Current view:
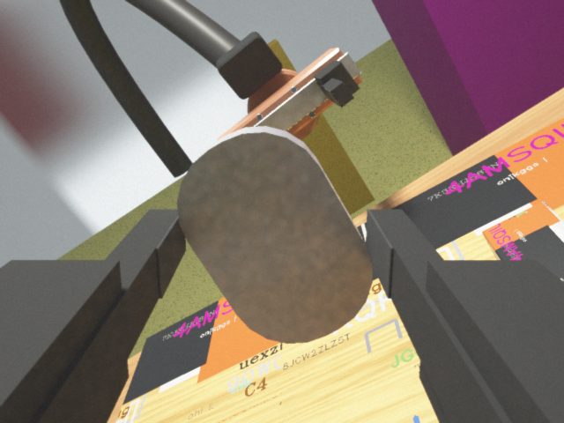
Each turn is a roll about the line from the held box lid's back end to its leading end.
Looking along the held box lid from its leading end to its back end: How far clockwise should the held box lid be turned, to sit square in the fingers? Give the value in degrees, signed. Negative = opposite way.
-31

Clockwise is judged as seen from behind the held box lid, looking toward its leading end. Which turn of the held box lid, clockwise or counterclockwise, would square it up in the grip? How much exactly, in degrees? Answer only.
Clockwise, 31 degrees
